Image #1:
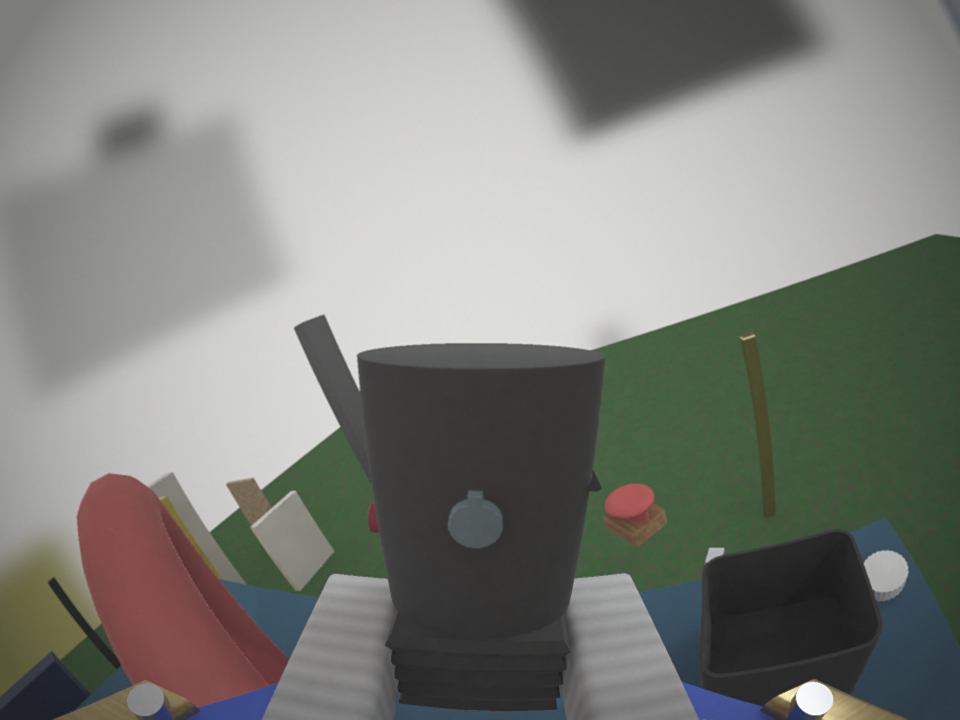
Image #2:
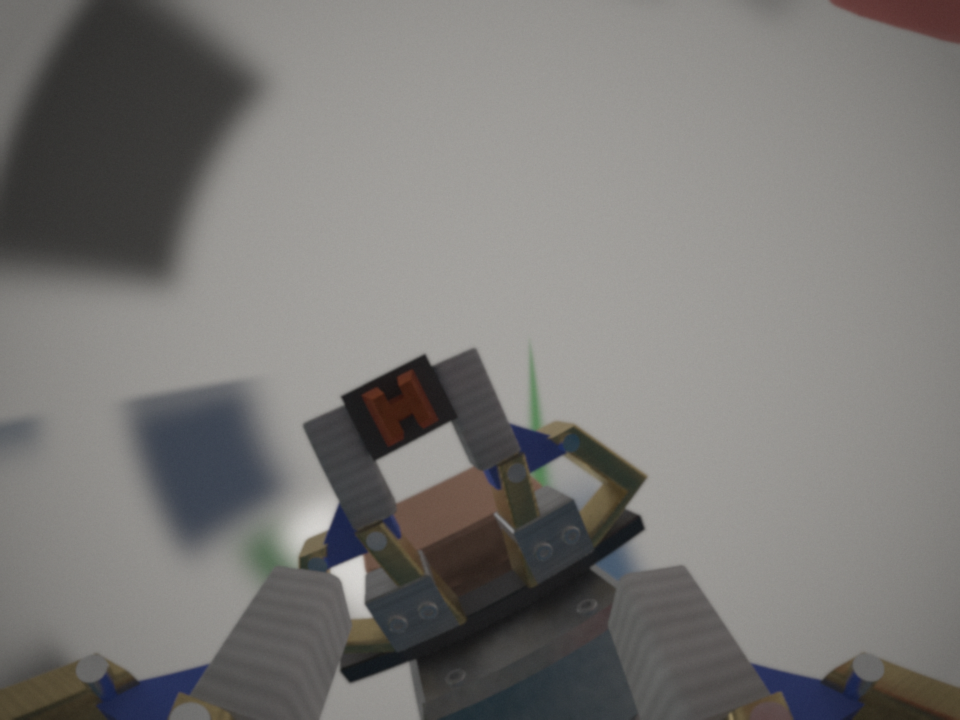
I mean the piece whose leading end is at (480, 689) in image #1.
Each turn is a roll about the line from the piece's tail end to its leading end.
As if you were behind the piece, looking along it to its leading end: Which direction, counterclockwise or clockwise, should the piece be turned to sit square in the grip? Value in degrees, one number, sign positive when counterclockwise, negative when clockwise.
3
